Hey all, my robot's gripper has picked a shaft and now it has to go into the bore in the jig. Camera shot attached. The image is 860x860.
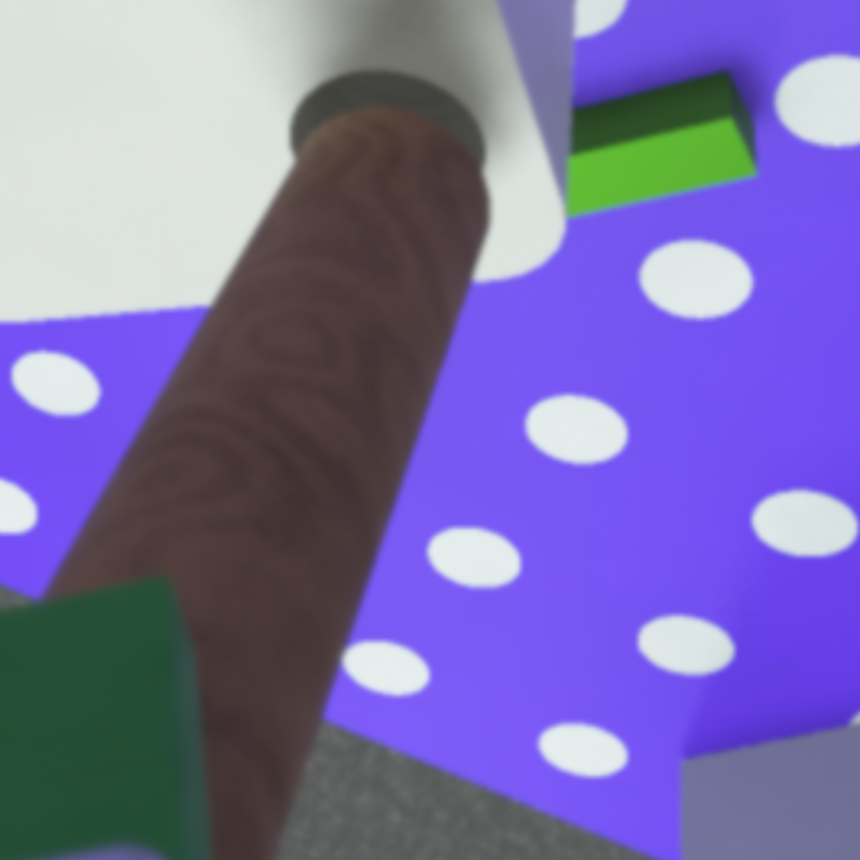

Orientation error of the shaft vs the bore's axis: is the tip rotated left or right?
Right

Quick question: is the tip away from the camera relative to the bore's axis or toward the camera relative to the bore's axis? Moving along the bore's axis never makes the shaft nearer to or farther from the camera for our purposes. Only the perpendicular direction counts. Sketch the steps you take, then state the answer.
Tip at (389, 200), bore at (386, 146)
Gap along the axis ≈ 9.3 mm
Pushed straight in, it lands at (399, 140)
Its miss has a component of 8.1 px toward the camera
Scale that way ≈ 6.92 px/mm
Offset = 8.1 / 6.92 = 1.2 mm
=> Toward

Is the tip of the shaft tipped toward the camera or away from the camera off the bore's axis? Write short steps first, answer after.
If it were straight, the shaft would be seen about 44° from end-on
It's seen about 29° from end-on
Its back end leans 44 - 29 = 15° toward the camera, so its tip points away from the camera
=> Away

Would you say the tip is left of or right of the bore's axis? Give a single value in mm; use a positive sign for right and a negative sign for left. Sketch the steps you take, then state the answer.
Tip at (389, 200), bore at (386, 146)
Gap along the axis ≈ 9.3 mm
Pushed straight in, it lands at (399, 140)
Its miss has a component of 12.0 px right
Scale that way ≈ 9.44 px/mm
Offset = 12.0 / 9.44 = 1.3 mm
=> 1.3

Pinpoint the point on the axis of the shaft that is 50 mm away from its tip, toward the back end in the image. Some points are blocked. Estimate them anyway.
(262, 478)

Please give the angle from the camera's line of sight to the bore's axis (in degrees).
42°
